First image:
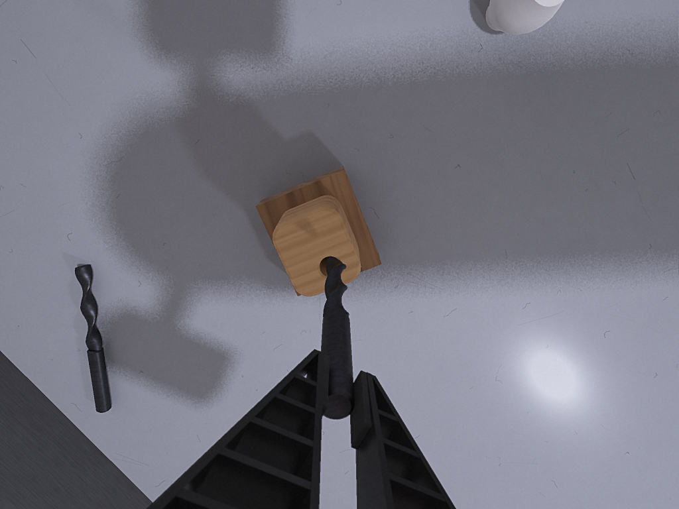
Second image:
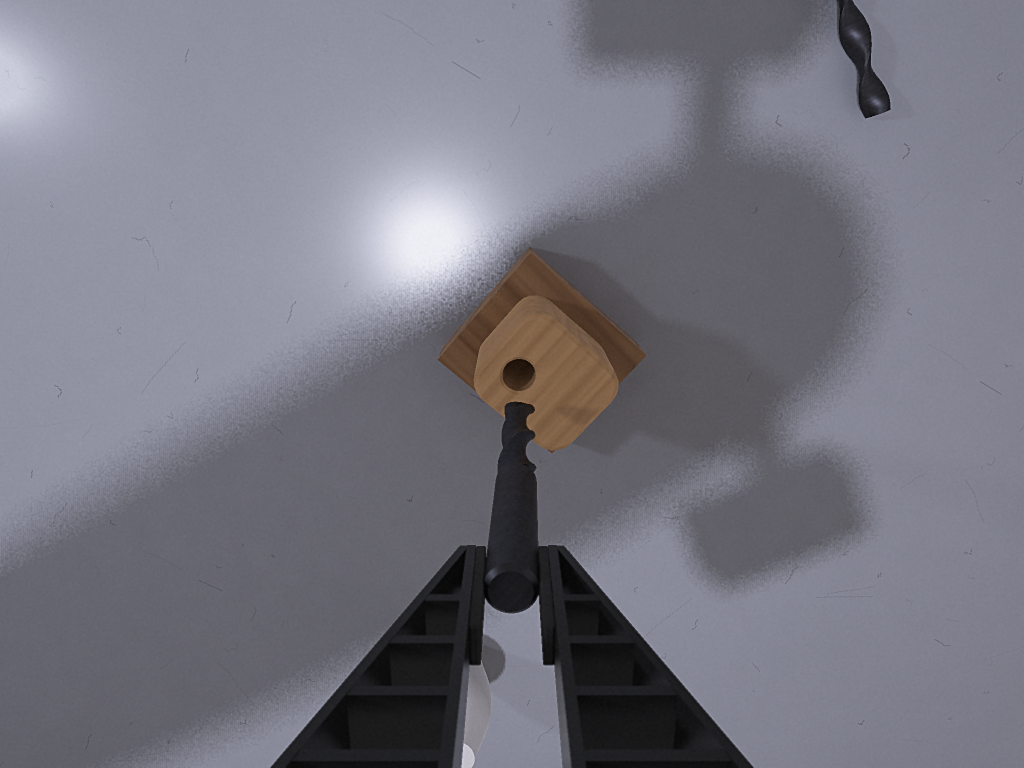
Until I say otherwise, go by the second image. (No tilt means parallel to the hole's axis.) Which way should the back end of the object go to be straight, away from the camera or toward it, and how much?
Away from the camera, 2 degrees.
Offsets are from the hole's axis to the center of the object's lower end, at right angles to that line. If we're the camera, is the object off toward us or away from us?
away from us
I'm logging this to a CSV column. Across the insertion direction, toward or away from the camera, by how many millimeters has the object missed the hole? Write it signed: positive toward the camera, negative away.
-8.0
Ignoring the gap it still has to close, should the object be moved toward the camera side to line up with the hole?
Yes
